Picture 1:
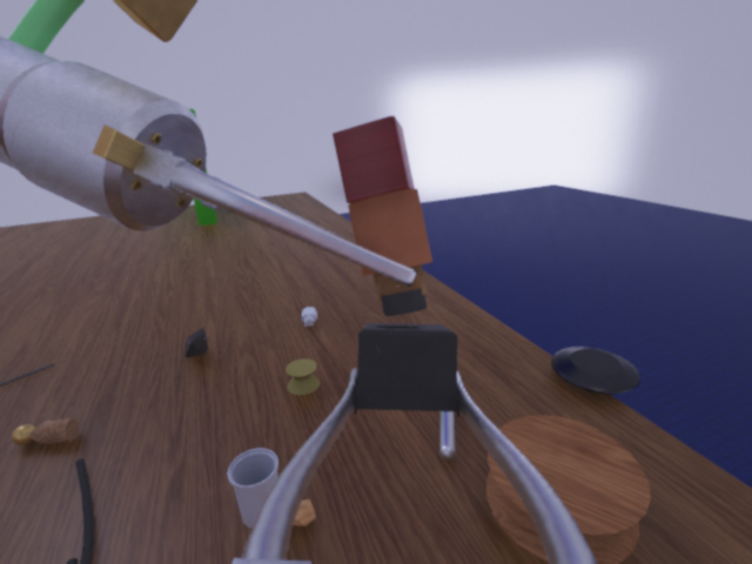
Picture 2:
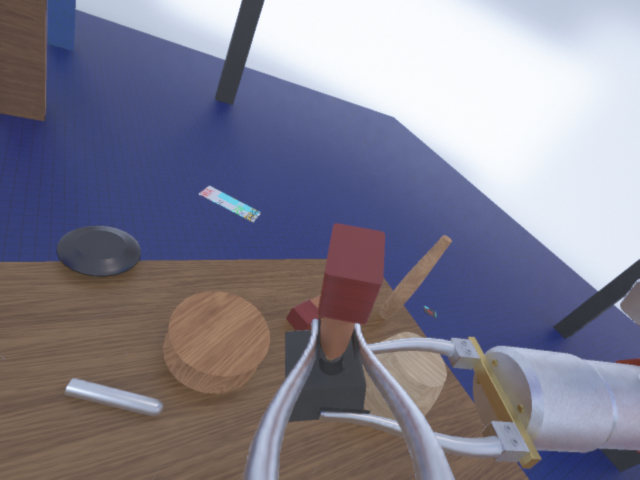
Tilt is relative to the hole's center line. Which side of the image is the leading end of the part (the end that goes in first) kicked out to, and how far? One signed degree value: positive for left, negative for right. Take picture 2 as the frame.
6°
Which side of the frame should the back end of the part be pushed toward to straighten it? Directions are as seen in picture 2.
Left
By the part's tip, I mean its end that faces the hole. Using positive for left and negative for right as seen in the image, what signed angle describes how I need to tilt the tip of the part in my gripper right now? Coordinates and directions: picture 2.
-6°
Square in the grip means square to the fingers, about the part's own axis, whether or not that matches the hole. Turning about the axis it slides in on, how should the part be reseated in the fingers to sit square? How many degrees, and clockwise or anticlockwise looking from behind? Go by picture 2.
8 degrees anticlockwise
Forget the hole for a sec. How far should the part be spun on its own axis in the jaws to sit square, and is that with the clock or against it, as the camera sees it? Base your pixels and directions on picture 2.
8 degrees against the clock
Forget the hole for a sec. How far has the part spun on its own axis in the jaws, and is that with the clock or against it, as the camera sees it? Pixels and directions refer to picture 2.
8 degrees with the clock
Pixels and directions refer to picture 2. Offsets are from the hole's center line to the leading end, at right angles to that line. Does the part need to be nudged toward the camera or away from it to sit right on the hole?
Toward it
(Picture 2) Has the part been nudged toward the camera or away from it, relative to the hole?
Away from it
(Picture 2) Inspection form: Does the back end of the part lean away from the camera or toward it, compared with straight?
The back end leans 12° toward the camera.
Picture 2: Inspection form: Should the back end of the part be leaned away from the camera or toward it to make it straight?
The back end should be leaned 12° away from the camera.
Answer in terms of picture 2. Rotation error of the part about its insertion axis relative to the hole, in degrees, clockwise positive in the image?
+13
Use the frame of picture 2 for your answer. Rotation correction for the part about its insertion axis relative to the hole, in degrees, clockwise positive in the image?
-13
